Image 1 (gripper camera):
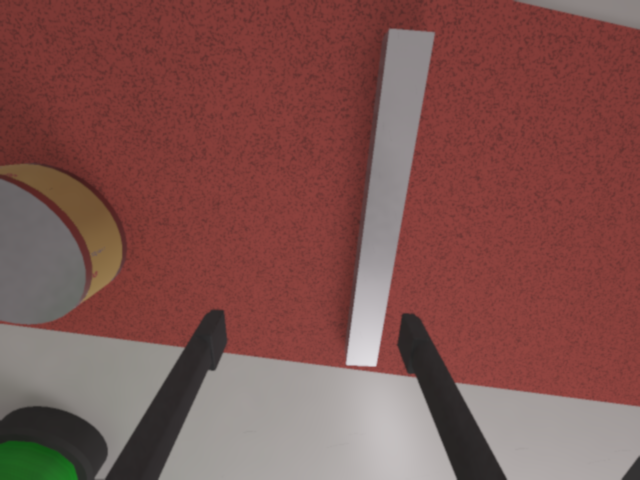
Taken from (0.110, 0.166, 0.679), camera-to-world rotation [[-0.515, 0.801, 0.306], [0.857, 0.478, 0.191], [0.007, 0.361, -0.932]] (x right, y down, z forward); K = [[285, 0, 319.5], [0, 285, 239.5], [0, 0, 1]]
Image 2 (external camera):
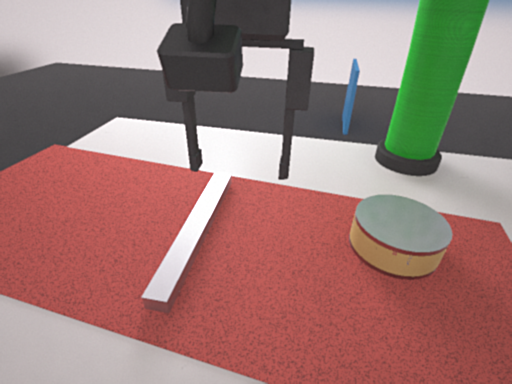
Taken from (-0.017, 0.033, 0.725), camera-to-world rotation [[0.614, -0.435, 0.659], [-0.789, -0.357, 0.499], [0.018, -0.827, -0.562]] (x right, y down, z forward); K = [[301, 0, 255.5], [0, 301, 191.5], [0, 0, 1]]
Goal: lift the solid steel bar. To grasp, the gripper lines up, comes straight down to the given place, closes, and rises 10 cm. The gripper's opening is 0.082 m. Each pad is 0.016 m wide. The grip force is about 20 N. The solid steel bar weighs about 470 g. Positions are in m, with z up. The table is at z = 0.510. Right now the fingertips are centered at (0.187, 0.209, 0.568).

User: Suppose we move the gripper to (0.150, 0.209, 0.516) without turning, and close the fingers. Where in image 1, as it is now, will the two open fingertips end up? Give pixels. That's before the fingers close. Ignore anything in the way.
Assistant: (277, 228) and (412, 231)

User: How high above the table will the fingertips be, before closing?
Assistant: 0.006 m

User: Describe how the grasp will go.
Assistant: It's held firmly, and lifts cleanly.
